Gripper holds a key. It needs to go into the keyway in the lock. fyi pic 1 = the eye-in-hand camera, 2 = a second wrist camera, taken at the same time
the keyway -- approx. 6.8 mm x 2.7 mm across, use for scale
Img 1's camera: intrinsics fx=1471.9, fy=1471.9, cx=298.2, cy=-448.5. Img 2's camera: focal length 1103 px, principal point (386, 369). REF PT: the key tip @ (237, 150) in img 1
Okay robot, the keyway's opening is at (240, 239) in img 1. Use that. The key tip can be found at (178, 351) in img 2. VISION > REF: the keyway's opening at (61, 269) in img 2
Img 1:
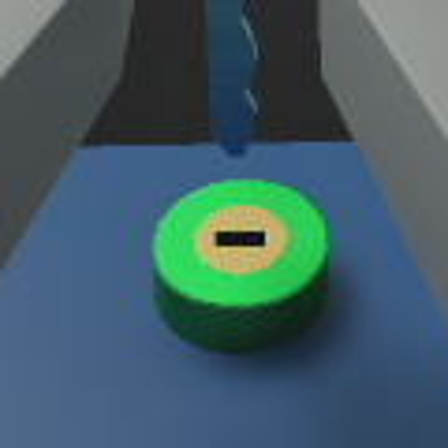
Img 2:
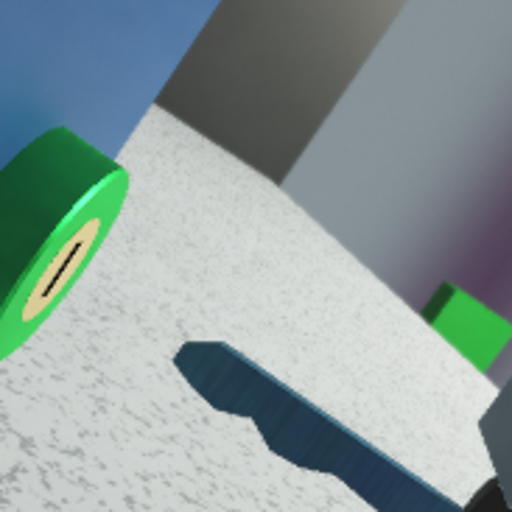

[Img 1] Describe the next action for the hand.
It's lined up and straight, so guide it straight in.

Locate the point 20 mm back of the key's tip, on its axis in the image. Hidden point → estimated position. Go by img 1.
(232, 17)

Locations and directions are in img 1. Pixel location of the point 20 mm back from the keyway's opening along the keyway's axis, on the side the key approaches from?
(235, 111)

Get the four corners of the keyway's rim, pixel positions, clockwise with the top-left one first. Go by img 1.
(215, 232), (265, 231), (265, 246), (214, 247)

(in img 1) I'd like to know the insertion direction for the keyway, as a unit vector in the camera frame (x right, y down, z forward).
[0.02, 0.96, 0.28]

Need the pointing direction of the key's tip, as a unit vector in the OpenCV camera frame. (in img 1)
[0.02, 0.96, 0.28]

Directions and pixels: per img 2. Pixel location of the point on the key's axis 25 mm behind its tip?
(380, 490)

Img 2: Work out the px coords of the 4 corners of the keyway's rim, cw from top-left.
(75, 242), (83, 240), (46, 295), (38, 298)

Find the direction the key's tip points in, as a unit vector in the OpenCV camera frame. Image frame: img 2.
[-0.81, -0.57, -0.10]

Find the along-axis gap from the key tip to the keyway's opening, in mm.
14.1 mm

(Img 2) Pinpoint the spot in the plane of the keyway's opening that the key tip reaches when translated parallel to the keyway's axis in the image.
(61, 269)

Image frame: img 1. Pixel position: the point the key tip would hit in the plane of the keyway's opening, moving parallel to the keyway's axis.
(240, 239)
